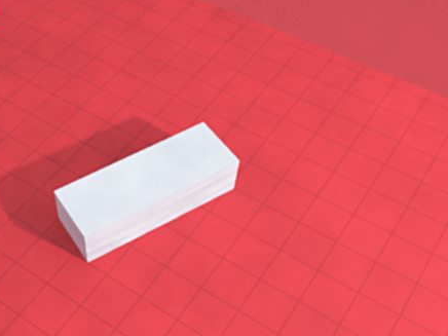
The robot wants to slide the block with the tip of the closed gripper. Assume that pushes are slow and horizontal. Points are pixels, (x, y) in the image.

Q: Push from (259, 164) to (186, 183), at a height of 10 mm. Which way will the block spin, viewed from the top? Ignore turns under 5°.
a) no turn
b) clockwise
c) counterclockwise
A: a

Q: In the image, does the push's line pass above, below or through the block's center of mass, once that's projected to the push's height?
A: Through it

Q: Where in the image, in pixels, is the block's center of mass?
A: (147, 189)

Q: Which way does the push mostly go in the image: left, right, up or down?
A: left
